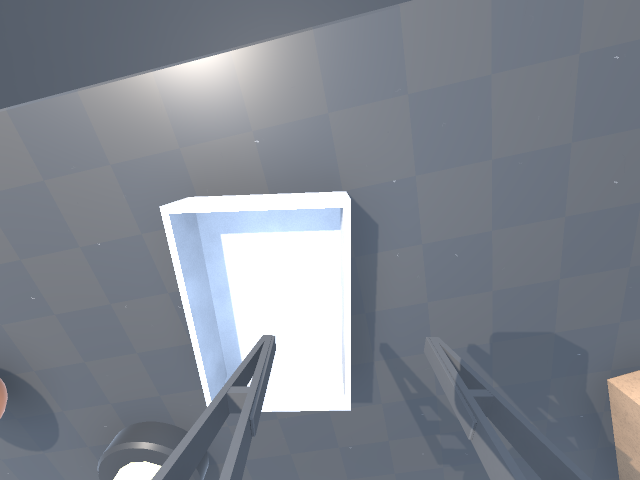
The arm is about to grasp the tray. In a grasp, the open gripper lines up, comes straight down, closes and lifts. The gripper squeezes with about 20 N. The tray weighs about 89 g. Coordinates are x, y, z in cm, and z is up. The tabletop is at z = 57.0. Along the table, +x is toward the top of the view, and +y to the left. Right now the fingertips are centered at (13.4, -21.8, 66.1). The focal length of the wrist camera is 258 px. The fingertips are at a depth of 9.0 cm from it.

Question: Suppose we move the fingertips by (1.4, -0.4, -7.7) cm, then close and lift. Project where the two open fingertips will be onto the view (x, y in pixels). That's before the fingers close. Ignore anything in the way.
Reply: (303, 236) and (387, 236)

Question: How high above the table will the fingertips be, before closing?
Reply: 1.3 cm

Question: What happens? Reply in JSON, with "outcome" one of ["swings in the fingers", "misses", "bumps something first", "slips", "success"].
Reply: {"outcome": "success"}

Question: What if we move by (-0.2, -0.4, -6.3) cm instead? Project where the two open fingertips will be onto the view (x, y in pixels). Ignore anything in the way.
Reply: (301, 270) and (390, 270)

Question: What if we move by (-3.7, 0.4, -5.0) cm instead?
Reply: (287, 334) and (377, 335)

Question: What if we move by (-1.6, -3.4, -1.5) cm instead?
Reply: (364, 349) and (487, 350)

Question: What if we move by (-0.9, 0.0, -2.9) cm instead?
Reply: (287, 314) and (398, 315)
